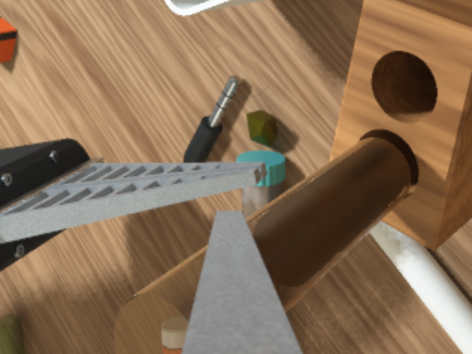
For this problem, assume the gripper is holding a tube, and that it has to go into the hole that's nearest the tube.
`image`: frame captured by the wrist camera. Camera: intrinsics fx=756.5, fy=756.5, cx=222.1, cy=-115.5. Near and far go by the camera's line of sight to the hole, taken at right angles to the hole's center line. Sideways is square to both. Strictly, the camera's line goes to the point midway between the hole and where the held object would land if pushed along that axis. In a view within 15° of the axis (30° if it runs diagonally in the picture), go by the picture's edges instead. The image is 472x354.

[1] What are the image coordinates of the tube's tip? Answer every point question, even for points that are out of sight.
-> [379, 170]
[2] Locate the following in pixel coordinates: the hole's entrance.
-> [385, 164]
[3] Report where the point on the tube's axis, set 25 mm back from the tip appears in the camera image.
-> [343, 200]
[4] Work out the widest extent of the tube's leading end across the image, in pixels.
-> 65
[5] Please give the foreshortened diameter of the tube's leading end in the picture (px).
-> 53
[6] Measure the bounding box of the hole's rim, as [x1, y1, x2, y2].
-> [354, 129, 418, 201]
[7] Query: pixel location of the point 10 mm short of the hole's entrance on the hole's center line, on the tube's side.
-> [368, 175]
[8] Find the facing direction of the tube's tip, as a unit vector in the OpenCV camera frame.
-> [0.54, 0.02, 0.84]
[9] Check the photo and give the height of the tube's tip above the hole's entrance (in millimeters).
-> 5.2
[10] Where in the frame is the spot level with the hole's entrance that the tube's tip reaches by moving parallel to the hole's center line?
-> [388, 165]
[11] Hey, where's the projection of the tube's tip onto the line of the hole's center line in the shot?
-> [377, 170]
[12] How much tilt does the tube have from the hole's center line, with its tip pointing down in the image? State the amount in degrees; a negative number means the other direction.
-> -3
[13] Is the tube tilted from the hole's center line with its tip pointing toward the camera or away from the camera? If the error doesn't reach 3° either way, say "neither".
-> away
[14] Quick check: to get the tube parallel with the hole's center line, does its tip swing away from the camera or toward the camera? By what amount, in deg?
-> 6° toward
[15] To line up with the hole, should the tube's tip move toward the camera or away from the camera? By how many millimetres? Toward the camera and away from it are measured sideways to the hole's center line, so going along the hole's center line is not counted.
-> 0.7 mm away
